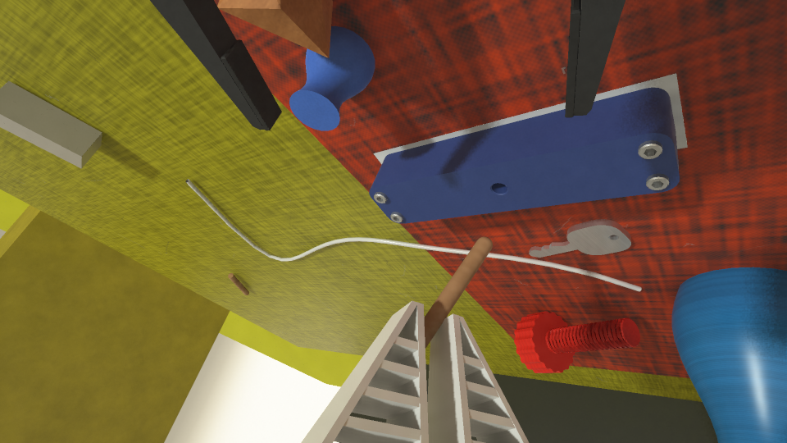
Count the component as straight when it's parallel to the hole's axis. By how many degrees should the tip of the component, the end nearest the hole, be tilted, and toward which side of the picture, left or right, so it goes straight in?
17.4° to the left
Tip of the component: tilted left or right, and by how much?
Right by 17.4°
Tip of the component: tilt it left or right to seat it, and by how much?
Left by 17.4°
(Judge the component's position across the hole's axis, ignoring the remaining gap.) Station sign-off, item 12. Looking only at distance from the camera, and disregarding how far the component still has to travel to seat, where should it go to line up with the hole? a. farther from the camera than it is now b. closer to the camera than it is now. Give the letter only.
a
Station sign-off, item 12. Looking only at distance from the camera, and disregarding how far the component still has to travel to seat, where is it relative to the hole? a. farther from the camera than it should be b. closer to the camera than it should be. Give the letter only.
b
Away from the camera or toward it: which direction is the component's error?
Toward the camera.
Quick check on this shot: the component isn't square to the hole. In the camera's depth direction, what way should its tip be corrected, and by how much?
Away from the camera, 3.1°
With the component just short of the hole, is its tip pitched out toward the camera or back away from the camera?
Out toward the camera
